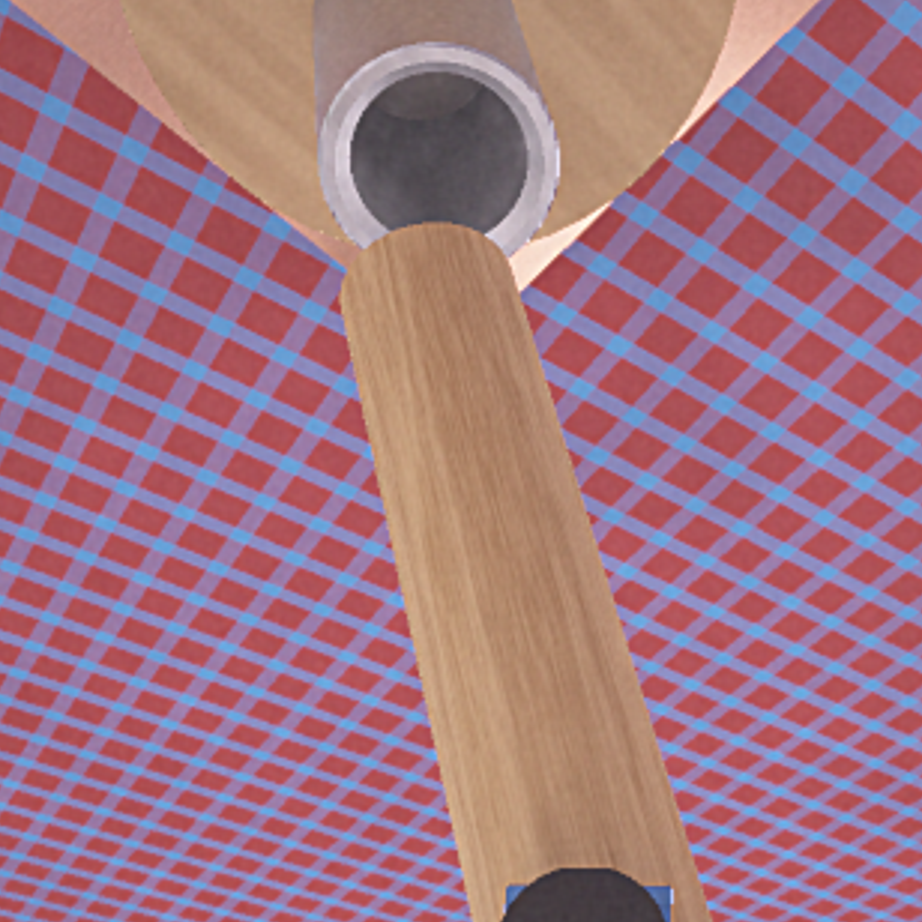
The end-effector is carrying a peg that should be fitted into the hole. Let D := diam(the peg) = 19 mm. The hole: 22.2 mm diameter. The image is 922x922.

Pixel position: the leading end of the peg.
(428, 293)
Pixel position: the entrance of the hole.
(441, 169)
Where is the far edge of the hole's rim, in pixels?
(454, 251)
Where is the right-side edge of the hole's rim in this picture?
(529, 157)
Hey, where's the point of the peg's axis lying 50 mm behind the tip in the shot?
(528, 677)
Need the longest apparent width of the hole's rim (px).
180 px
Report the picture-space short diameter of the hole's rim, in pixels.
174 px
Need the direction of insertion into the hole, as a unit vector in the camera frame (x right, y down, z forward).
[-0.17, -0.70, 0.70]
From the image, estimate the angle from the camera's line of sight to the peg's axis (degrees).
43°
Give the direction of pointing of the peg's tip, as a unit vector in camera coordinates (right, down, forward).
[-0.25, -0.84, 0.48]
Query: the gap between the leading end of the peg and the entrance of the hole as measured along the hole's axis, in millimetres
30.4 mm
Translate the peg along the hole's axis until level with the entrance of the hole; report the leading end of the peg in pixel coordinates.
(410, 172)
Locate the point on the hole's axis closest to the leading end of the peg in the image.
(463, 289)
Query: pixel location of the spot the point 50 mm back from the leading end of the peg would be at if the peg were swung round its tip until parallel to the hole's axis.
(472, 591)
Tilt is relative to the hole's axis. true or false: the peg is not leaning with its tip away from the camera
true
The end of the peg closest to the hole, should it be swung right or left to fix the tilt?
It should be swung right.
